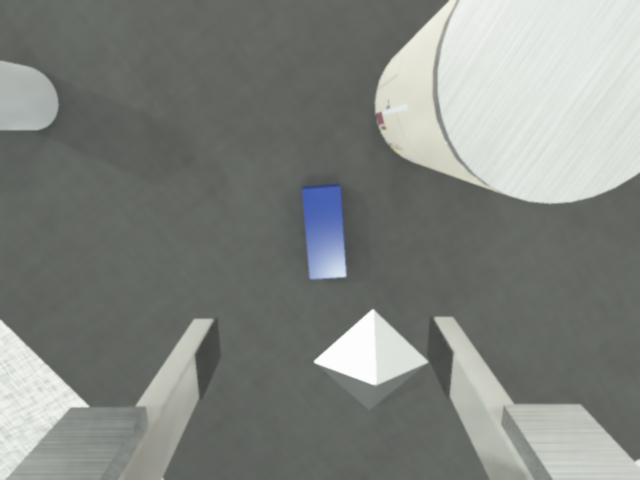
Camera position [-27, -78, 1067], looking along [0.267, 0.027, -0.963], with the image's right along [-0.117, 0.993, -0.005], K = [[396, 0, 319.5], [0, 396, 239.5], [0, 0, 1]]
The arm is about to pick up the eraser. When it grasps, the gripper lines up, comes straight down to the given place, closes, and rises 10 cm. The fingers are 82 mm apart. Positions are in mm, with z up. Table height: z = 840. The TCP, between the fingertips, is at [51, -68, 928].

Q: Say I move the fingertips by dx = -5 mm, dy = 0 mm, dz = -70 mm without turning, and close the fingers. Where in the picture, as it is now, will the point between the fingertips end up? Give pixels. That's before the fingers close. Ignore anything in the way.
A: [323, 265]

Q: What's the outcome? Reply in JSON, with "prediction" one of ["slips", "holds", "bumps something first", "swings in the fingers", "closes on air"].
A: {"prediction": "closes on air"}

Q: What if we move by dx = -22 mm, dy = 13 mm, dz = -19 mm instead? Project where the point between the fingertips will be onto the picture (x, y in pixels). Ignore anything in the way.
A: [360, 271]
